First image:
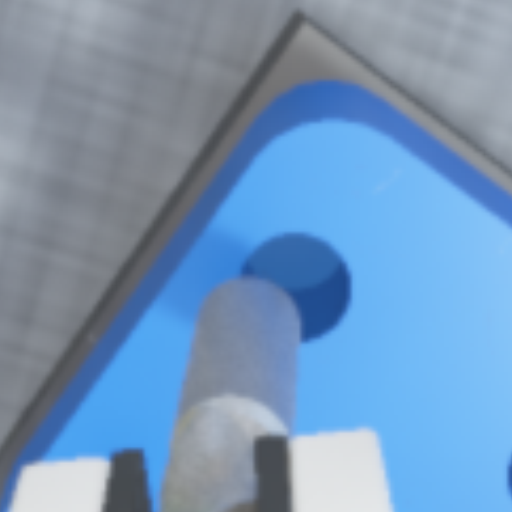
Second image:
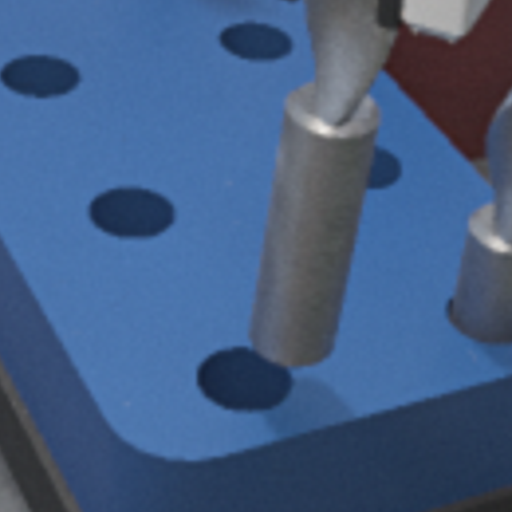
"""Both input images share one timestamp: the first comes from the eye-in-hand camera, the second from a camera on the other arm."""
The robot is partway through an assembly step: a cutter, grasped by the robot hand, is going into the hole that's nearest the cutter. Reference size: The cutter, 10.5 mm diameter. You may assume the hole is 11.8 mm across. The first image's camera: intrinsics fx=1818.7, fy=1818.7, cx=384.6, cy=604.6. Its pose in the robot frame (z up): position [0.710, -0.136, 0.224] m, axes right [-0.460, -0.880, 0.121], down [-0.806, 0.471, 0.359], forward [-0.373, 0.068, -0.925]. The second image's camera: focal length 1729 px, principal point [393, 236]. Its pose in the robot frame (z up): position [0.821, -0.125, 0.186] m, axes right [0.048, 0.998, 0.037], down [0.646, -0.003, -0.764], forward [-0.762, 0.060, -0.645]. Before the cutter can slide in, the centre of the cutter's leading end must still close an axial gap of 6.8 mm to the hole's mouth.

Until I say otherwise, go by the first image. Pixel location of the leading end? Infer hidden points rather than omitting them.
[248, 324]
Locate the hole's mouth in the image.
[295, 288]
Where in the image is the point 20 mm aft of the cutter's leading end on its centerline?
[238, 395]
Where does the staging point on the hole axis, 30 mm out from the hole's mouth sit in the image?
[297, 386]
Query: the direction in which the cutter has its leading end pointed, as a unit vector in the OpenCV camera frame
[-0.02, -0.46, 0.89]
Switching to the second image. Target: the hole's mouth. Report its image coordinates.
[244, 379]
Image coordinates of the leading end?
[290, 344]
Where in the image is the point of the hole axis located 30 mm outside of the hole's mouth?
[267, 179]
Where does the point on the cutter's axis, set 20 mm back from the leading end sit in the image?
[315, 210]
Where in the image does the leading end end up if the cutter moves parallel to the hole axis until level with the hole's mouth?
[285, 386]
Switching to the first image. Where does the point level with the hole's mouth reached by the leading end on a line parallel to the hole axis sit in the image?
[249, 303]
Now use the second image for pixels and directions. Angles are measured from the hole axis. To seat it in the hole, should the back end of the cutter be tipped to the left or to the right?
left
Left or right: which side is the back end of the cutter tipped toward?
Right
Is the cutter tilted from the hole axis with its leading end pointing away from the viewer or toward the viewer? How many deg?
0 degrees
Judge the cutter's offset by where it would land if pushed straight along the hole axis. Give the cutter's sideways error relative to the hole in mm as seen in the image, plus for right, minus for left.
+5.0 mm
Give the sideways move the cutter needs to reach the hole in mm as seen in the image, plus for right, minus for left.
-5.0 mm
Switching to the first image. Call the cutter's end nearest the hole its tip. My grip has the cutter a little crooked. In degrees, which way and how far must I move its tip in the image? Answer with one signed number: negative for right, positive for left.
2°
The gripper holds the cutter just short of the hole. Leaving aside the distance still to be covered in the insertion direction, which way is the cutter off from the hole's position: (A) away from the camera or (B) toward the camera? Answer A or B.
A
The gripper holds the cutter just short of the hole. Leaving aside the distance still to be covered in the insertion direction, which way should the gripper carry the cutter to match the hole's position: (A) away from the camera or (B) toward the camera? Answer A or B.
B
